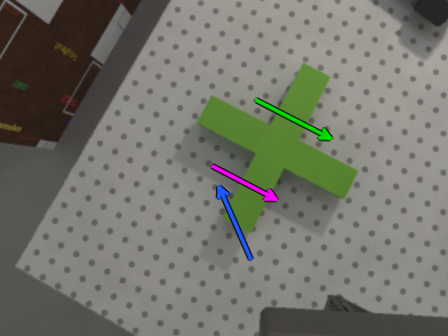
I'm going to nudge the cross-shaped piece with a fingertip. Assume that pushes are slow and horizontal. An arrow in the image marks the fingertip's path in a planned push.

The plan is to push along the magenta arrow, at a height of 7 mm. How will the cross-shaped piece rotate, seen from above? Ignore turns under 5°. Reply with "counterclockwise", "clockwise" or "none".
counterclockwise
